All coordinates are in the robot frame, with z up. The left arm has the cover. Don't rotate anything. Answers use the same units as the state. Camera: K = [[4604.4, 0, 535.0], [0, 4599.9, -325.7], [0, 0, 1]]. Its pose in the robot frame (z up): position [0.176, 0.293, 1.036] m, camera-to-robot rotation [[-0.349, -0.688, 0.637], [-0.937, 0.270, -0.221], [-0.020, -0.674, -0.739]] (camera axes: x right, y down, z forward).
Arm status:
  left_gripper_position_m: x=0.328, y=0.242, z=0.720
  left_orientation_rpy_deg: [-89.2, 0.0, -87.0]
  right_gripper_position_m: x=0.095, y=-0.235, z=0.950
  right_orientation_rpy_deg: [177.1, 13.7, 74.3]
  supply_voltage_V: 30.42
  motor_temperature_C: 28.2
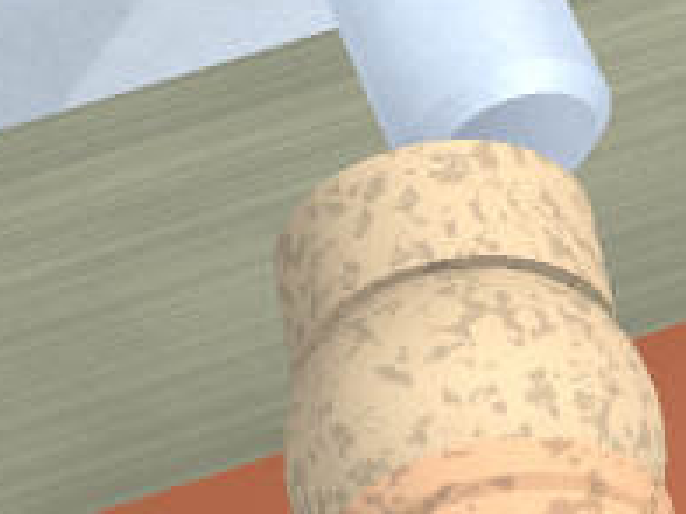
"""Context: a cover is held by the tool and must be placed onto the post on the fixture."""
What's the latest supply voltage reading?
30.42 V

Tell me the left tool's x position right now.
0.328 m
